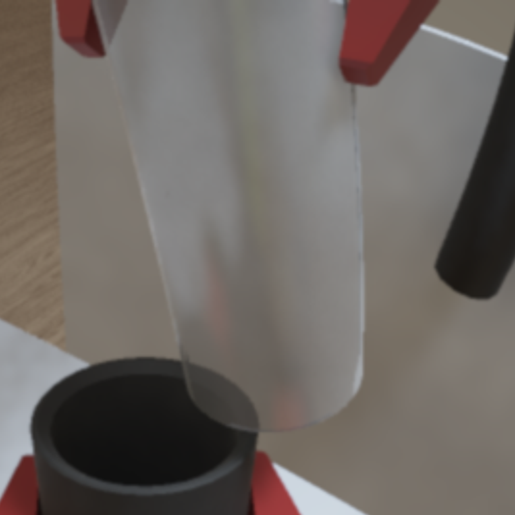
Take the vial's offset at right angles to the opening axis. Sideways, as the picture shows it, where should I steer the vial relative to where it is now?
Further left
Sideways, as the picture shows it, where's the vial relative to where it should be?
Too far right
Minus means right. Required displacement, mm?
20.7 mm
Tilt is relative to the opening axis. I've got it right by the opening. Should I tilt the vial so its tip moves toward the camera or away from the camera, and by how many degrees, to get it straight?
Tip toward the camera, 9°
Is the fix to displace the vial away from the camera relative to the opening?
No
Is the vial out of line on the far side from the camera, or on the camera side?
On the far side from the camera, 3.7 mm.
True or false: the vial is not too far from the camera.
False
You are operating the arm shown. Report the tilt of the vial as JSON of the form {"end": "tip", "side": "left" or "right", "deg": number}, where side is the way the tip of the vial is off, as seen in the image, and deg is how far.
{"end": "tip", "side": "right", "deg": 11}
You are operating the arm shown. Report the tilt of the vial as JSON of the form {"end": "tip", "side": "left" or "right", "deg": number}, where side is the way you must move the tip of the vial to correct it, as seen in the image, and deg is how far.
{"end": "tip", "side": "left", "deg": 11}
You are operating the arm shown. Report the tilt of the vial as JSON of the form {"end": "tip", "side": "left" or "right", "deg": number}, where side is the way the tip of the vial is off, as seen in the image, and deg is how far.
{"end": "tip", "side": "right", "deg": 11}
